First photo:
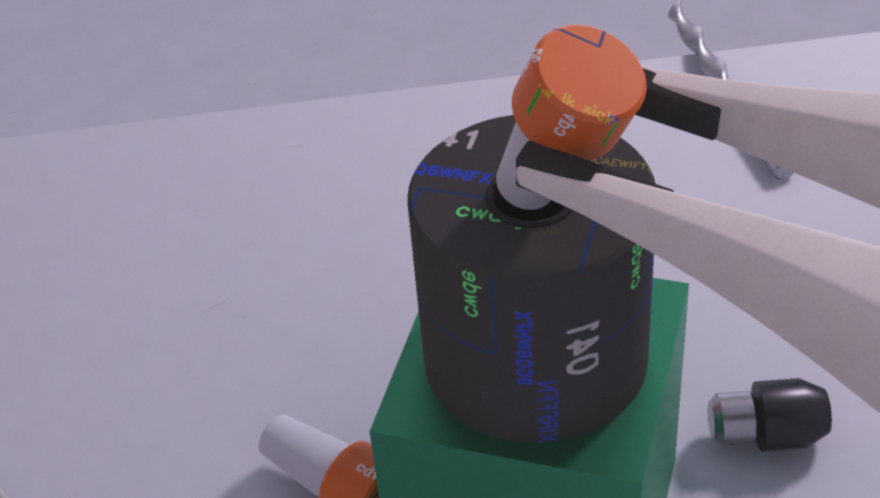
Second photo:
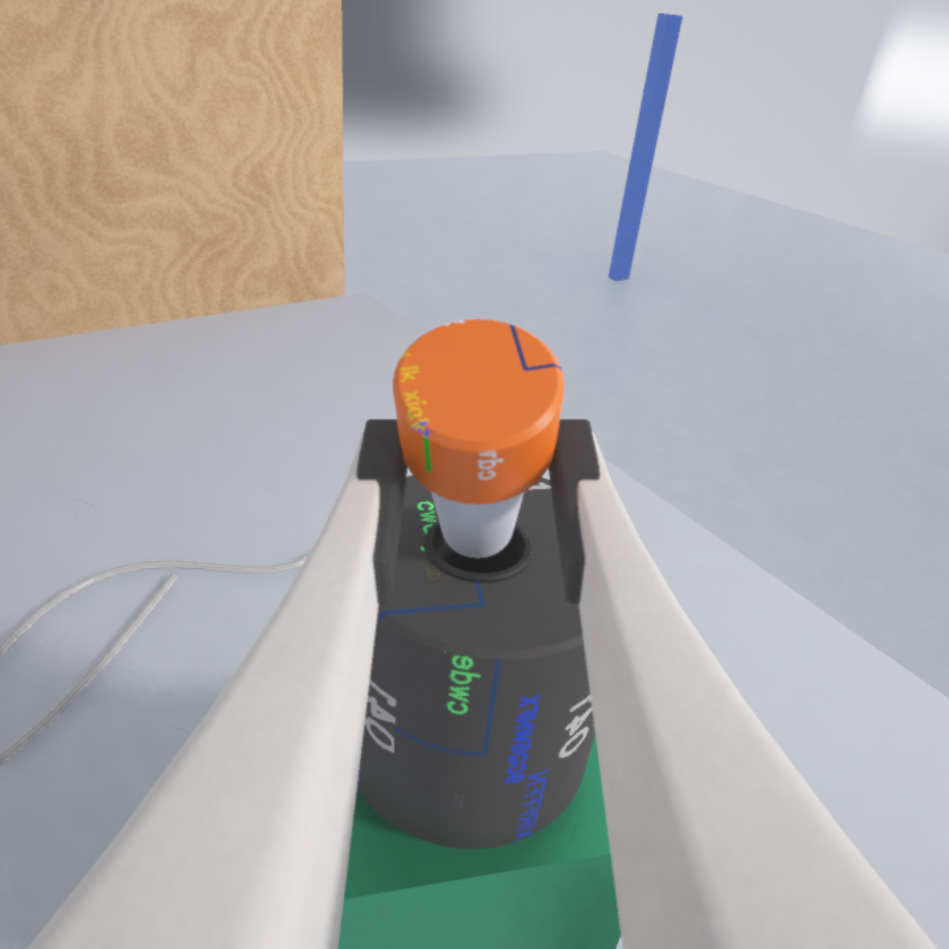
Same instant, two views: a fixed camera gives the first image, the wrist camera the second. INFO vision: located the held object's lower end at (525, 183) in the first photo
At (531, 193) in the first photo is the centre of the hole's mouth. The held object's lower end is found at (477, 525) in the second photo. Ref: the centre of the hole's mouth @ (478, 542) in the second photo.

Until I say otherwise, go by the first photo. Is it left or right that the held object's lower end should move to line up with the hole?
right

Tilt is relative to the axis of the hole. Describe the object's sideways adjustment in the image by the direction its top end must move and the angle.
Left, 19°

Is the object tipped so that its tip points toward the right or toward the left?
Its tip points toward the left.

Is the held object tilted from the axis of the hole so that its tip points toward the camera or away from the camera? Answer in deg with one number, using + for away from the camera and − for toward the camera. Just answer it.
15

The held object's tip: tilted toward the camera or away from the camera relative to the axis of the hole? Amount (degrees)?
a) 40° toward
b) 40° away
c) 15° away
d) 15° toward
c

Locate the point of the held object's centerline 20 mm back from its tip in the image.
(554, 134)

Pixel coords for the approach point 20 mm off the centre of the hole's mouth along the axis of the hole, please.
(529, 124)

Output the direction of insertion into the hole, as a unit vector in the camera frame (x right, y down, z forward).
[0.06, 0.71, 0.70]

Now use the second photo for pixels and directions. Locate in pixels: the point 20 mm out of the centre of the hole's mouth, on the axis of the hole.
(489, 452)

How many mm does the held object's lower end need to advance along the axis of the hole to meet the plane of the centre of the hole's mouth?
3 mm

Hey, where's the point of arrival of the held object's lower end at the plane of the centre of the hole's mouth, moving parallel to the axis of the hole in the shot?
(476, 537)

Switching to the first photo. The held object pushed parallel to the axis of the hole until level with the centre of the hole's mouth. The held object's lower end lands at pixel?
(525, 193)
